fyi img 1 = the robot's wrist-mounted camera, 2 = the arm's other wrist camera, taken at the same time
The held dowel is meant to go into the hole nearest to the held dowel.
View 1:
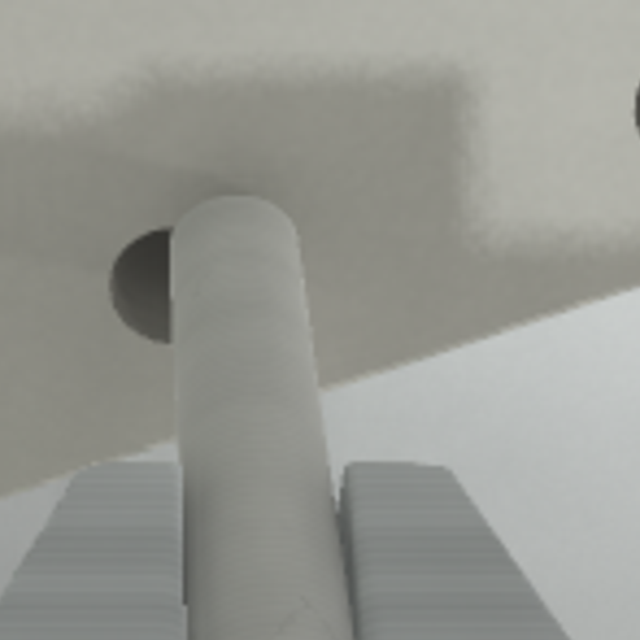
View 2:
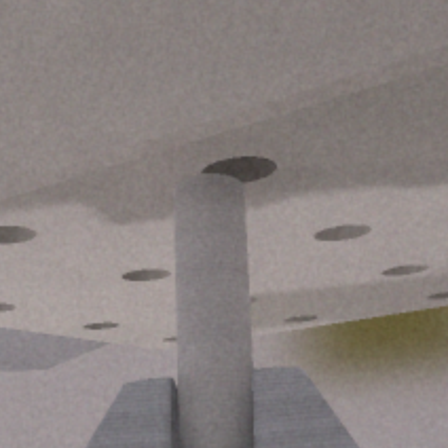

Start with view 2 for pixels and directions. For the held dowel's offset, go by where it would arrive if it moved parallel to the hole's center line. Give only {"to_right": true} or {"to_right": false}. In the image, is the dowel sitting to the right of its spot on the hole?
{"to_right": false}
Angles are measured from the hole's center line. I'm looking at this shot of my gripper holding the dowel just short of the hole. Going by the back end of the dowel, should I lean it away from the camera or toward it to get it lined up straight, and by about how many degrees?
Away from the camera, 9°
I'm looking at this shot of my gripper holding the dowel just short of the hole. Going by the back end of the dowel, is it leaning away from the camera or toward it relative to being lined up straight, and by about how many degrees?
Toward the camera, 9°
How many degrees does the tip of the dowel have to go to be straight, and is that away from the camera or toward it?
9°, toward the camera
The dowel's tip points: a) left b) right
b
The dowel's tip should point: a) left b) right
a
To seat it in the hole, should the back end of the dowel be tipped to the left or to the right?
right
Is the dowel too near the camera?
No
